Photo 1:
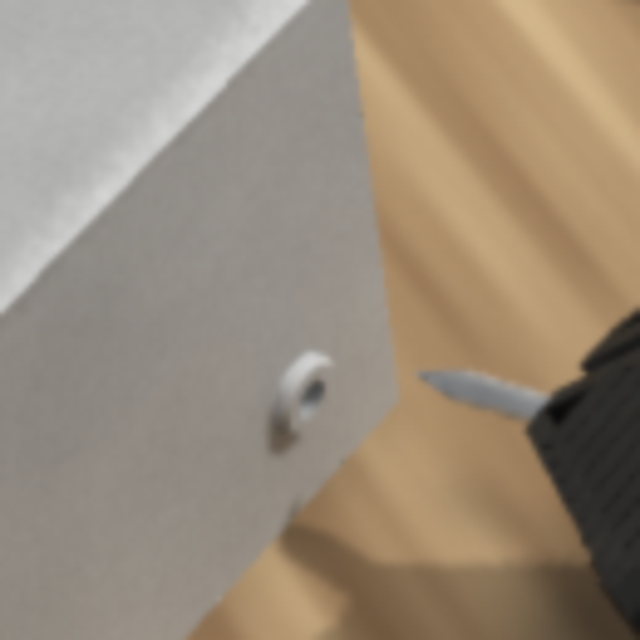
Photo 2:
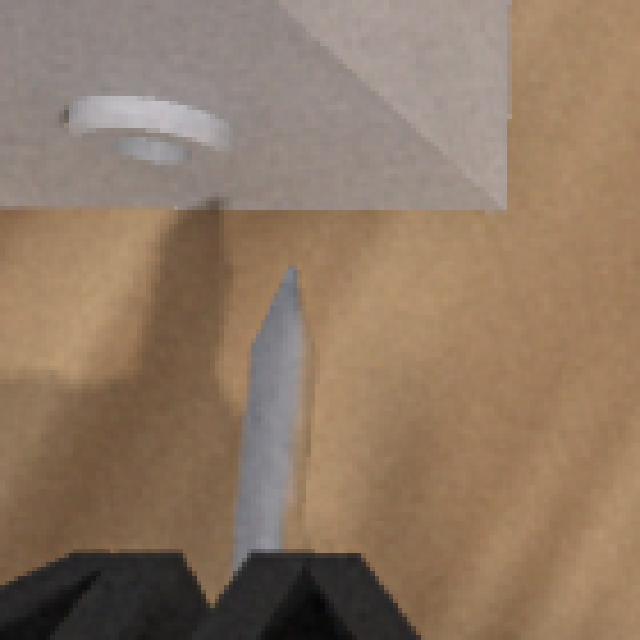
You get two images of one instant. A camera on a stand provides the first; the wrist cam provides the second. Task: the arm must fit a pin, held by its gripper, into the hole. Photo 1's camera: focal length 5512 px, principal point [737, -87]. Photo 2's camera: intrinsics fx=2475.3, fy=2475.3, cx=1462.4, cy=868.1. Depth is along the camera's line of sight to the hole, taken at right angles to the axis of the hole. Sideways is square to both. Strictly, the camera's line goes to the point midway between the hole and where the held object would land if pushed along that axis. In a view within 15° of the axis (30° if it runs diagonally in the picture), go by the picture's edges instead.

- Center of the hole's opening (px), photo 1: [311, 398]
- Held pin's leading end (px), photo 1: [417, 373]
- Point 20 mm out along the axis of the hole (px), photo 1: [554, 510]
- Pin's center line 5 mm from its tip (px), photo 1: [476, 391]
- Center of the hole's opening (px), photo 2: [151, 150]
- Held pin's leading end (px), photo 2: [293, 269]
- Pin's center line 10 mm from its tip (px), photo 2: [270, 501]
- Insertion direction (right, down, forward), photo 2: [0.00, -1.00, 0.06]
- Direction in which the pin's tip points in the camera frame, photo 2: [-0.02, -0.97, 0.23]
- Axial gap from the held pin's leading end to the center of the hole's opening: 0.0048 m
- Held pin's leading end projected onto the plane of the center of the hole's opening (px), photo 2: [296, 152]
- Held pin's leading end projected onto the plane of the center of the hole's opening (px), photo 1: [360, 347]
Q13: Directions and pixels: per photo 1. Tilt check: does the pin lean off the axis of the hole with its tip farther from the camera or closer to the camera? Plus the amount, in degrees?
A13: Farther, 8 degrees
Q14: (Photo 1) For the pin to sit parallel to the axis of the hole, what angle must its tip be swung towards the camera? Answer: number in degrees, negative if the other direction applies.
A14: 8
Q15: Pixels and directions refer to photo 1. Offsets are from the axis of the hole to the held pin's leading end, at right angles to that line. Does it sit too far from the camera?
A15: Yes.
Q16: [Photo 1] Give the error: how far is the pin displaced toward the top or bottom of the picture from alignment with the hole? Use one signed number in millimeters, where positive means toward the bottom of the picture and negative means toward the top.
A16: -4.6 mm
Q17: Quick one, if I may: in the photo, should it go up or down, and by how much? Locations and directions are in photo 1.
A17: Down, 4.6 mm
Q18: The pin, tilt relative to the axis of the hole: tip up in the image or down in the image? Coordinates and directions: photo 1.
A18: Down
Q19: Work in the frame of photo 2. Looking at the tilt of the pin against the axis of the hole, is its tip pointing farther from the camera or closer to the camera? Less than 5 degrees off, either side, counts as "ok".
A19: Farther
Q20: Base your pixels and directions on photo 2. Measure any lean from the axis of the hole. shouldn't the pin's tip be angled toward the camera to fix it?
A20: yes
